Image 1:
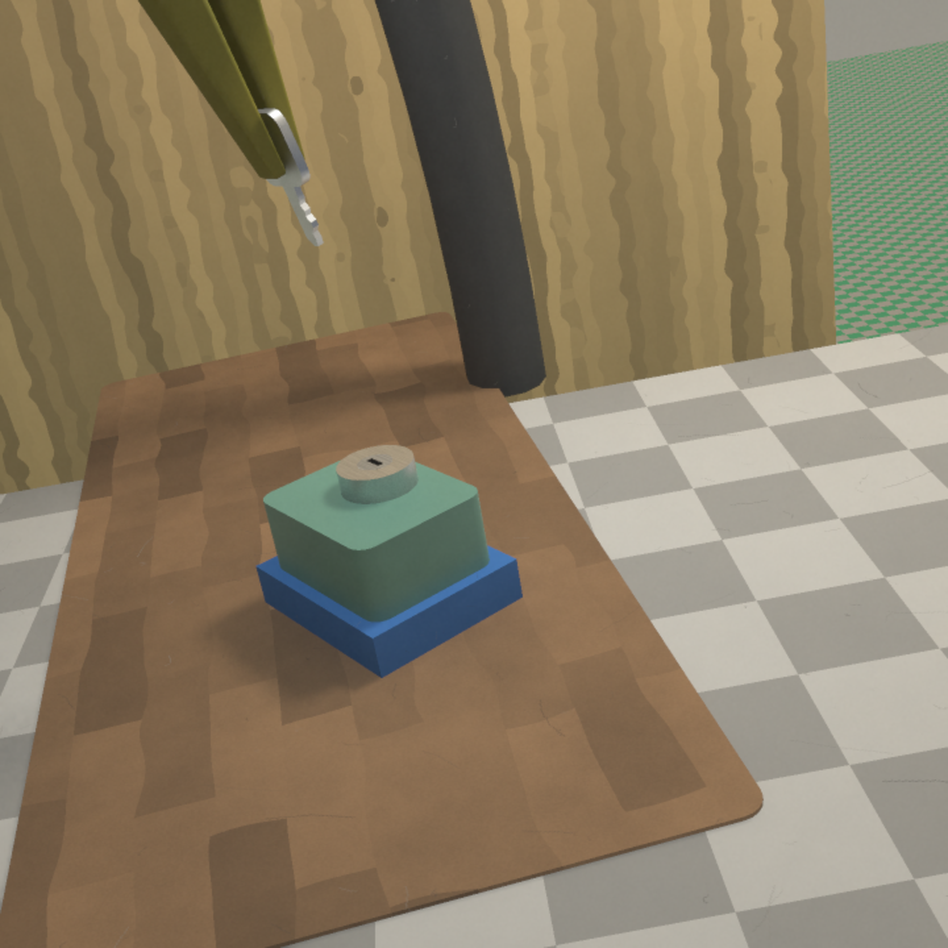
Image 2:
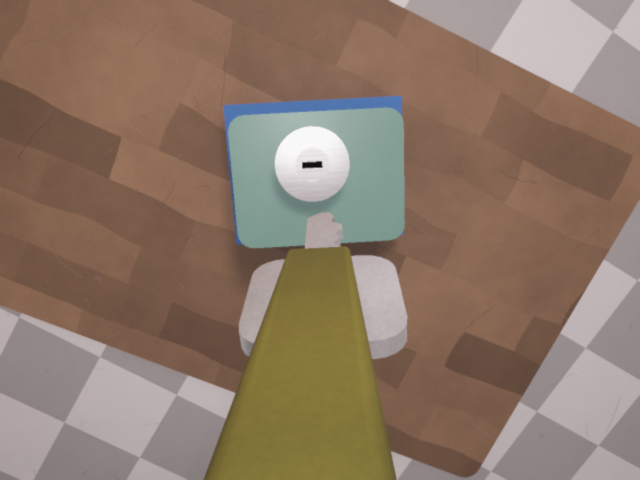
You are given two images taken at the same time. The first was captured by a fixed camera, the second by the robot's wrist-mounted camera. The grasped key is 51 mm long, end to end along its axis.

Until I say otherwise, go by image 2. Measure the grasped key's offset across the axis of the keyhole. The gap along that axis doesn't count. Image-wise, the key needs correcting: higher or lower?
Higher
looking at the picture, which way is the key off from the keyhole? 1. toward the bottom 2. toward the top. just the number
1
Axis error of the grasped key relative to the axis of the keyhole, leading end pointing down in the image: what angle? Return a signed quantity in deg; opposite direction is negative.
-13
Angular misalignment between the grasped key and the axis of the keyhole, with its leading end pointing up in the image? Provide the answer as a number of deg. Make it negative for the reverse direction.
13
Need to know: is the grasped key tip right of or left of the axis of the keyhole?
right
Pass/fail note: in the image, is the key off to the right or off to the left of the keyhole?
Off to the right
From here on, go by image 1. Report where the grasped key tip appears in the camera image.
(319, 244)
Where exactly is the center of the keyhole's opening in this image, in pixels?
(374, 462)
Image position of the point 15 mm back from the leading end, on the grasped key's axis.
(301, 207)
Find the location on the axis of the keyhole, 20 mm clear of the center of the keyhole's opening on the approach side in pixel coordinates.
(365, 415)
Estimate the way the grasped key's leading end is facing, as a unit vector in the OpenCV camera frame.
[0.36, 0.80, 0.48]
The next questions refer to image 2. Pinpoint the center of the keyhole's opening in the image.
(312, 164)
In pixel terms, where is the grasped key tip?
(325, 217)
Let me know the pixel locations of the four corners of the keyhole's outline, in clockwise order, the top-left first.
(301, 162), (322, 160), (322, 167), (302, 168)
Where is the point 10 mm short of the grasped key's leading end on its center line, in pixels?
(324, 235)
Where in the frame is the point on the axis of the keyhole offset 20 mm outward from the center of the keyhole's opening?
(313, 169)
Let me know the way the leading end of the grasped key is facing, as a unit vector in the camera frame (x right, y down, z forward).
[0.02, -0.44, 0.90]
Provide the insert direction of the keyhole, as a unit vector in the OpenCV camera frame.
[-0.04, -0.24, 0.97]
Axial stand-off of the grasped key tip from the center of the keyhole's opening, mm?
90 mm
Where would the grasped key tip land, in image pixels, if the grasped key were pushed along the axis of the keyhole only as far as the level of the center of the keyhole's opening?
(314, 175)
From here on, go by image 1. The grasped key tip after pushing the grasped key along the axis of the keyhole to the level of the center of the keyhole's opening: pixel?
(366, 466)
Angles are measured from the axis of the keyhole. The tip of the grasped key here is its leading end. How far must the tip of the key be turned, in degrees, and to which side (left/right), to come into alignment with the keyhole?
13 degrees, left
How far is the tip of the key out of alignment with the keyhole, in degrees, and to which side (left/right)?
13 degrees, right
